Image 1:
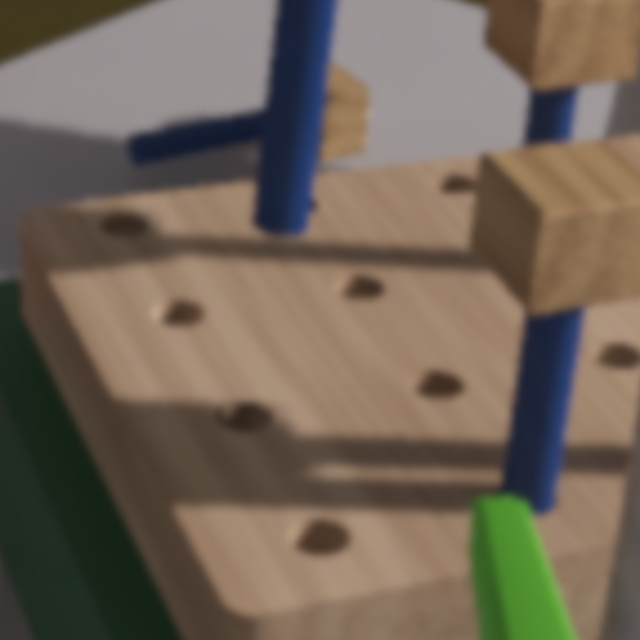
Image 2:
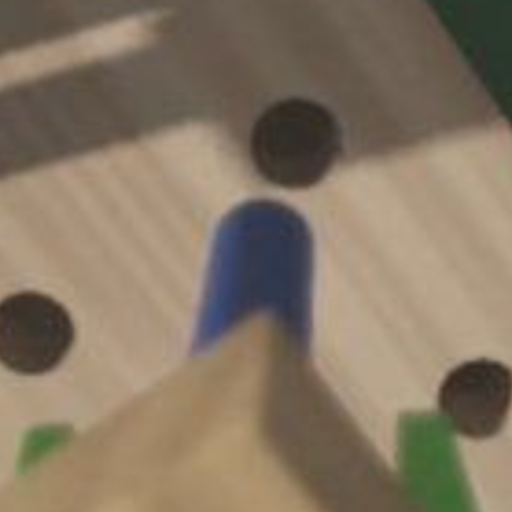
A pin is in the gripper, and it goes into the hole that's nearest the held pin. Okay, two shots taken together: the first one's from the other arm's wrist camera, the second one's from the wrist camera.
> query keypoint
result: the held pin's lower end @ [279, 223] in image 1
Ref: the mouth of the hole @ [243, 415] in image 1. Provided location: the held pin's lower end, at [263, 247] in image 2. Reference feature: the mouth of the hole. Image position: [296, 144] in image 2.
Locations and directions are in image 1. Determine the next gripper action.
Swing the pin's back end 4 degrees to the left, pivoting on its tip. Move the pin 0.004 m to the left. Then push it straight in.
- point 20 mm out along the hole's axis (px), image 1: [248, 280]
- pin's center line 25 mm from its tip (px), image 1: [304, 25]
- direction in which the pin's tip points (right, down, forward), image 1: [-0.12, 0.80, 0.59]
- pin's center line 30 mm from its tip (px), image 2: [243, 419]
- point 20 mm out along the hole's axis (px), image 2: [309, 206]
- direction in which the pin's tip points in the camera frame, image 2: [0.01, -0.42, 0.91]
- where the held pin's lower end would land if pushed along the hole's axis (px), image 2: [253, 153]
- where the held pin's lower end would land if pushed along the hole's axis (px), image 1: [270, 417]
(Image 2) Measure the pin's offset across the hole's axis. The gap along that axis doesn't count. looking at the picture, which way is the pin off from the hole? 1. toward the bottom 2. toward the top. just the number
1
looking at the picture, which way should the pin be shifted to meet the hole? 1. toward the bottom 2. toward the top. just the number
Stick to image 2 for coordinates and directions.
2
